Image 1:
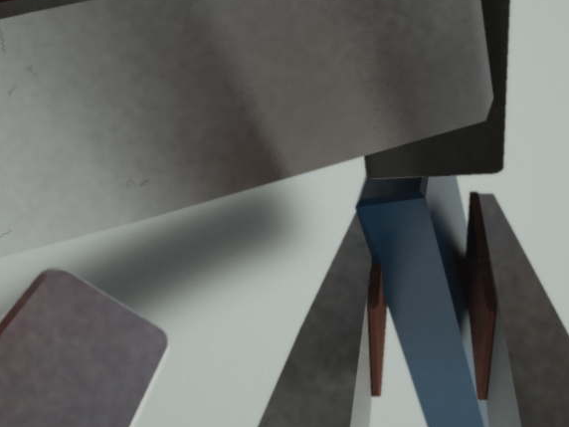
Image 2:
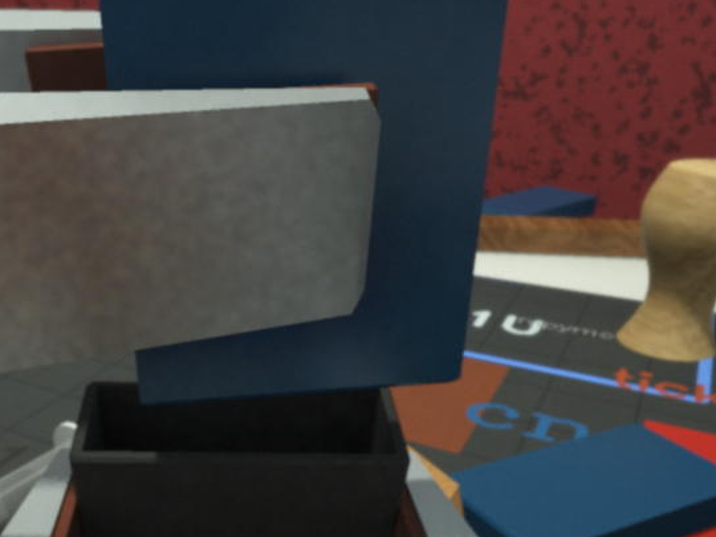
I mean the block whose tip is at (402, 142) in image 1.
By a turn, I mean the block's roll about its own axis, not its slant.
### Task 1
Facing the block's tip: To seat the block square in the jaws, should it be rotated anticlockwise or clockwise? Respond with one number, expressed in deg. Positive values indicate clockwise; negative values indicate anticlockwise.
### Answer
-5
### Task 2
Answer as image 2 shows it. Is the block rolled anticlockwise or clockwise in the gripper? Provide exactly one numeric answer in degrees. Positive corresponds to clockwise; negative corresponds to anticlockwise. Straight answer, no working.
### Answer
-5
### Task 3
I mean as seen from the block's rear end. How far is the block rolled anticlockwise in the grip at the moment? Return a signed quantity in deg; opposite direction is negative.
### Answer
5
